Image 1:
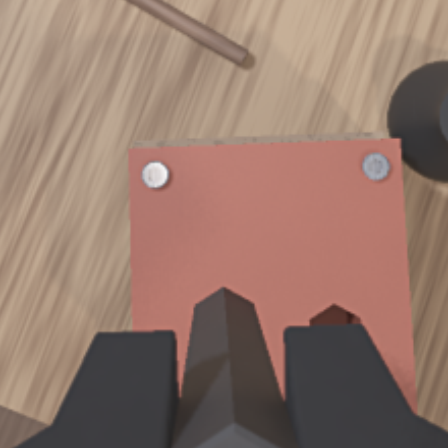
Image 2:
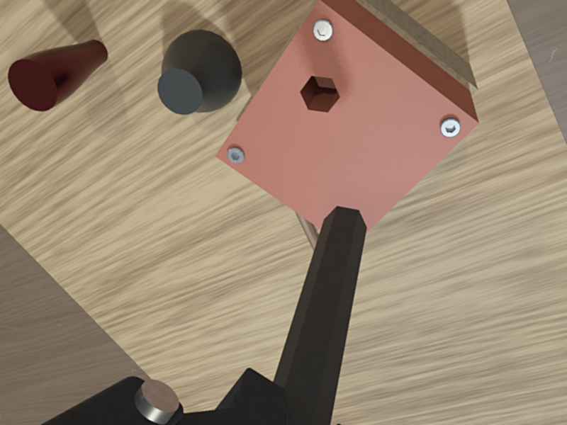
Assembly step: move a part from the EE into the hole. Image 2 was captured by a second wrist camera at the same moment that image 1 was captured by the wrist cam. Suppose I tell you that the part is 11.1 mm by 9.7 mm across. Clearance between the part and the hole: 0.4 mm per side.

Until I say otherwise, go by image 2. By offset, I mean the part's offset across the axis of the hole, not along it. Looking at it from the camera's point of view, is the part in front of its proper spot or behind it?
behind
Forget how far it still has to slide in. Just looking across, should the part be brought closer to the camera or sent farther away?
closer
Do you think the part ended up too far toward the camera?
No
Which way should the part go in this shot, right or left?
It should go left.
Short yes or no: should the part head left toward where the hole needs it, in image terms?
Yes
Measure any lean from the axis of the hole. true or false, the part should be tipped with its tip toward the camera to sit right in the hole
false
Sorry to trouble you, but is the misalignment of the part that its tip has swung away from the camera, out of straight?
No
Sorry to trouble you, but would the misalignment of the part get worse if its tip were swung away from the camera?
No
